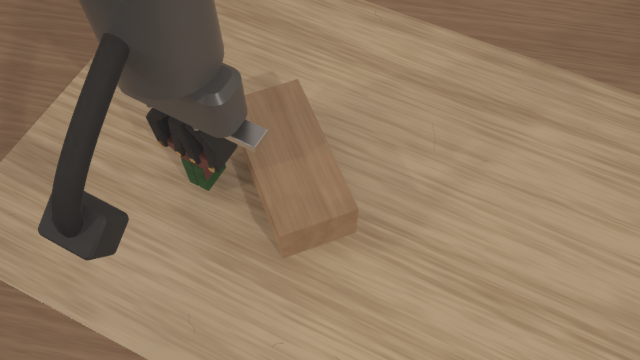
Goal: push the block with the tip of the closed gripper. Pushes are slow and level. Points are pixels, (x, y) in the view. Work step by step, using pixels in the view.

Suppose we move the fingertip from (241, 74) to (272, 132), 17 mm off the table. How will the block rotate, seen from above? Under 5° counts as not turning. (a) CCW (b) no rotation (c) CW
Center of mass: (290, 165)
The line of the push goes through the center of mass.
That leaves almost no lever to turn it.
Answer: b
